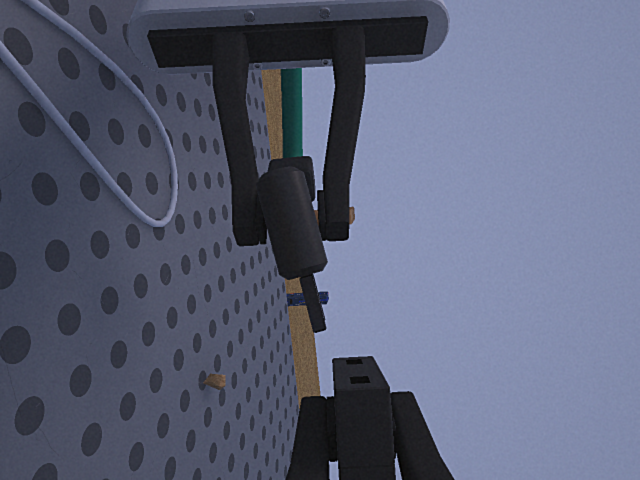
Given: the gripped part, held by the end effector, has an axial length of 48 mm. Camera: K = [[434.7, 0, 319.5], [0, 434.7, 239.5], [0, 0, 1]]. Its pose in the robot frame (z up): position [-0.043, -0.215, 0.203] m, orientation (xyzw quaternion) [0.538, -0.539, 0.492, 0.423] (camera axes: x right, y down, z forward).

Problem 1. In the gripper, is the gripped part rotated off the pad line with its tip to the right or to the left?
right
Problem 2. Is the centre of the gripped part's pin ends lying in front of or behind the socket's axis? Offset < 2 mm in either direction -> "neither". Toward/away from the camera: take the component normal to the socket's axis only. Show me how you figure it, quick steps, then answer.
Tip at [320, 325], socket at [356, 370]
Gap along the axis ≈ 10.7 mm
Pushed straight in, it lands at [321, 359]
Its miss has a component of 12.1 px away from the viewer
Scale that way ≈ 0.72 px/mm
Offset = 12.1 / 0.72 = 16.8 mm
Answer: behind
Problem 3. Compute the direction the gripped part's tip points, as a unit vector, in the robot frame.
[-0.98, -0.04, 0.19]
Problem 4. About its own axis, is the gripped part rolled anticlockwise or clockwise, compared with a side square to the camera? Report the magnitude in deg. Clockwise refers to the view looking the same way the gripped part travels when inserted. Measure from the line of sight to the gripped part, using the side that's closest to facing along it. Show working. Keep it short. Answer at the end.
Across its tip, its midline runs from [314, 327] to [326, 324]
Square to the camera, that would run from [314, 327] to [326, 323]
So it's rolled about 2° clockwise
Answer: clockwise, 2°
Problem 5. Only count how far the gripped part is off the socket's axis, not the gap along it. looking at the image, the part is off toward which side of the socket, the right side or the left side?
the left side
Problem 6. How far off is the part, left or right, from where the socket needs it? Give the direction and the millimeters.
10.1 mm left
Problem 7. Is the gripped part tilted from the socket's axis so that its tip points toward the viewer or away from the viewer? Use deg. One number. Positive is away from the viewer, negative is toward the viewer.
1
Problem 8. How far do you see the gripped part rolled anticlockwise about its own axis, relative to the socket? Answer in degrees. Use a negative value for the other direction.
1
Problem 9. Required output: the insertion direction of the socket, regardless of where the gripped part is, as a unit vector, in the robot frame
[-1.00, 0.00, -0.01]
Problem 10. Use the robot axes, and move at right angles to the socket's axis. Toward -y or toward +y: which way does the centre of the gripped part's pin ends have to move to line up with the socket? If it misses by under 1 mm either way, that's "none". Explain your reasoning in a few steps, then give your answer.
Move to the right ≈ 10.1 mm, along [-0.01, -0.13, 0.99]
Move away from the viewer ≈ -16.9 mm, along [0.00, -0.99, -0.13]
y: 10.1 × -0.13 + -16.9 × -0.99 = 15.4 mm
Answer: +y
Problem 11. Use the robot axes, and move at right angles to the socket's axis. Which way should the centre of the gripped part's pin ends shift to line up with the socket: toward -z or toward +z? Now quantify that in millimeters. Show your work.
Move to the right ≈ 10.1 mm, along [-0.01, -0.13, 0.99]
Move away from the viewer ≈ -16.9 mm, along [0.00, -0.99, -0.13]
z: 10.1 × 0.99 + -16.9 × -0.13 = 12.2 mm
Answer: +z, 12.2 mm
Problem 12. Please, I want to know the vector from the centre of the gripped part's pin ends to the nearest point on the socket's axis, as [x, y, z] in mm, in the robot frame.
[-0.1, 15.4, 12.3]
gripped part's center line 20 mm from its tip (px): [304, 265]
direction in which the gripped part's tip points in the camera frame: [0.26, 0.96, -0.06]
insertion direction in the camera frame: [0.05, 1.00, -0.07]
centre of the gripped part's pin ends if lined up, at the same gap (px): [354, 331]
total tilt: 12°
